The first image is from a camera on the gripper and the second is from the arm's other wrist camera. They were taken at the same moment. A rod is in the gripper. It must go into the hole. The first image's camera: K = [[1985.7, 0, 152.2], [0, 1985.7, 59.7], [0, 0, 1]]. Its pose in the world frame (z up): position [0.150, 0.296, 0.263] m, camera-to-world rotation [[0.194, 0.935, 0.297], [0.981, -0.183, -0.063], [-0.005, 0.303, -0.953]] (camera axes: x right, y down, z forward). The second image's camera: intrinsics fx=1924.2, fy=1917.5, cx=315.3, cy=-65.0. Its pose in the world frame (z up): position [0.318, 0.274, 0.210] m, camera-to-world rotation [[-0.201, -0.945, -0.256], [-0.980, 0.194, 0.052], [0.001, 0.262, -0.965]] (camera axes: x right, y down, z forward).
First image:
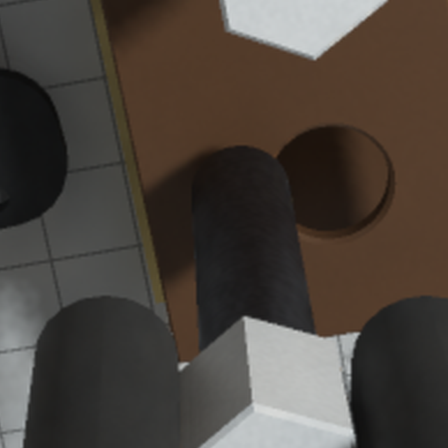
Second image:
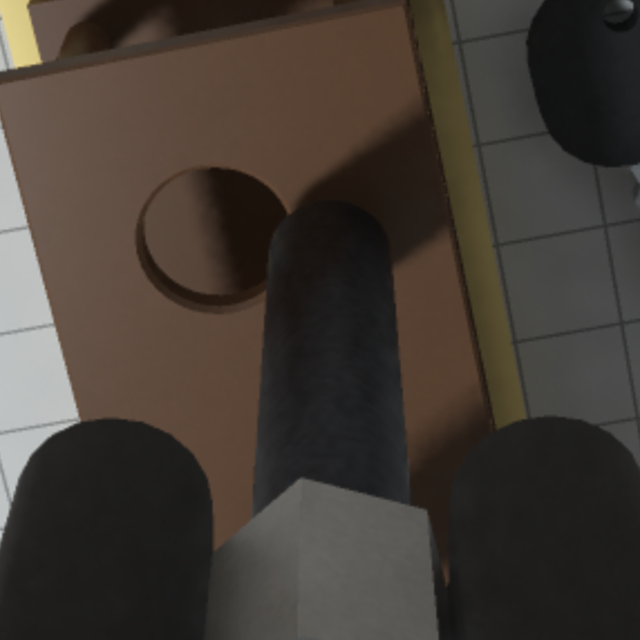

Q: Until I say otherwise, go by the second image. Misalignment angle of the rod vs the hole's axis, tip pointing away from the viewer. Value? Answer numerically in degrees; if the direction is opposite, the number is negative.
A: 0

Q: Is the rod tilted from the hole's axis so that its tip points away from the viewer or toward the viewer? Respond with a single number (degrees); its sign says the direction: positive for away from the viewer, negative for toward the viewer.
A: 0

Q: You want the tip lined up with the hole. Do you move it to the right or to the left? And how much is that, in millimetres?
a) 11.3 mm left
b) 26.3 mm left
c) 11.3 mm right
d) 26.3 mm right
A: a

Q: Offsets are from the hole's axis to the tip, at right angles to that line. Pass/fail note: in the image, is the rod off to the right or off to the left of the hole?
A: Off to the right

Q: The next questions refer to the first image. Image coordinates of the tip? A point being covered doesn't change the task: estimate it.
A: (240, 191)

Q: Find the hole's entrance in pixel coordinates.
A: (330, 184)

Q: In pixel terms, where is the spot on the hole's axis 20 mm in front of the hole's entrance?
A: (344, 248)

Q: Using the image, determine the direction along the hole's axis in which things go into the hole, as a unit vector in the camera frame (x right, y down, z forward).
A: [0.00, -0.30, 0.95]

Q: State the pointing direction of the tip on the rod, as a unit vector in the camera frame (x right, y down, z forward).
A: [0.00, -0.30, 0.95]

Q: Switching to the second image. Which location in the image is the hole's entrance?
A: (216, 239)

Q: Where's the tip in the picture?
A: (330, 256)

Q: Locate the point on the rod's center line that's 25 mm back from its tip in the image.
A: (330, 381)

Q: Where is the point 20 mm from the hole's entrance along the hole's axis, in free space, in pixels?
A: (205, 332)

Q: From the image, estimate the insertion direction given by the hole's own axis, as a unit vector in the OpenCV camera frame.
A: [0.00, -0.26, 0.97]

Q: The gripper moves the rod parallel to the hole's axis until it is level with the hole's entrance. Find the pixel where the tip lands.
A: (329, 242)

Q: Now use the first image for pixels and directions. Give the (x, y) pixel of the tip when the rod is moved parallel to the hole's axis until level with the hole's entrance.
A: (239, 181)

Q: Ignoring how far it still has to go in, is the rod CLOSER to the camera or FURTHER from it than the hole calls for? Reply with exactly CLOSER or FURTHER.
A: CLOSER

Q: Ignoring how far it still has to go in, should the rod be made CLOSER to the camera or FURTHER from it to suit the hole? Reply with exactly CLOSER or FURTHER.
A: FURTHER
